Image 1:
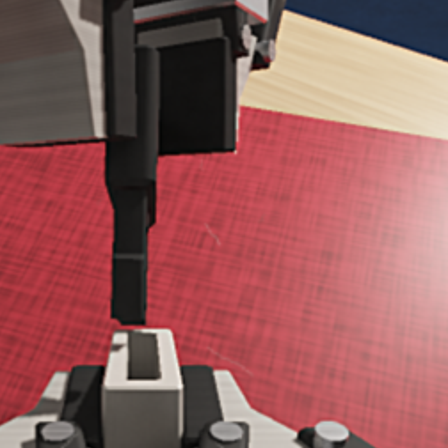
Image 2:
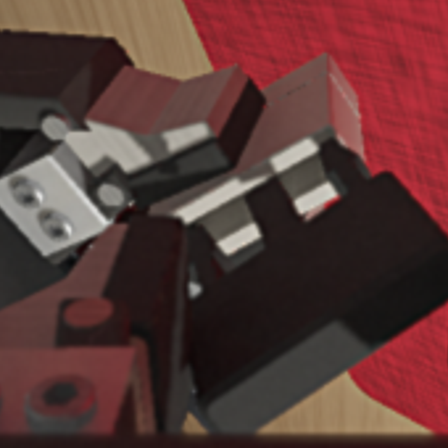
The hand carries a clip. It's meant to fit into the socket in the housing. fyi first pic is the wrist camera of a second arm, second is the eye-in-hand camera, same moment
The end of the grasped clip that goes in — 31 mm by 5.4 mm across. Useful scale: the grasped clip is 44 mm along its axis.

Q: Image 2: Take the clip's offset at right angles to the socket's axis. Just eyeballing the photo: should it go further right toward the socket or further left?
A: It should go further left.
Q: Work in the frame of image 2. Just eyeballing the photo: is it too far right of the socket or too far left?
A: It's too far right.
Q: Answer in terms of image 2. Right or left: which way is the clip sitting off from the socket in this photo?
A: right
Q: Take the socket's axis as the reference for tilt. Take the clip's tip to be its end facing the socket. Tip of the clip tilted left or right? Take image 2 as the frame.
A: Left
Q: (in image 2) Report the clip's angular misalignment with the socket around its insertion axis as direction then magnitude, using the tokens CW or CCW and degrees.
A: CW 2
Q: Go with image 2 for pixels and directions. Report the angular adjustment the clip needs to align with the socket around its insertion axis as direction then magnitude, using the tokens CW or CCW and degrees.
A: CCW 2
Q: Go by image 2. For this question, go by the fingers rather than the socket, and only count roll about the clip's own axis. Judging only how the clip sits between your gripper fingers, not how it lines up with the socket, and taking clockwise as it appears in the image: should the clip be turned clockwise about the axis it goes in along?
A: Yes
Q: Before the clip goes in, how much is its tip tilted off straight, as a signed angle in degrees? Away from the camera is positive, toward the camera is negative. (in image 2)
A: +8°
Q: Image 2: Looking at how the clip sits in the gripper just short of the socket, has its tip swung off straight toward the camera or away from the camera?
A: Its tip has swung 8° away from the camera.
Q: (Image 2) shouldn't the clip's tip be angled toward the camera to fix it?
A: yes
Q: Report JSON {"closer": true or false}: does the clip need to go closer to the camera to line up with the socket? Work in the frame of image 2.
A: {"closer": false}
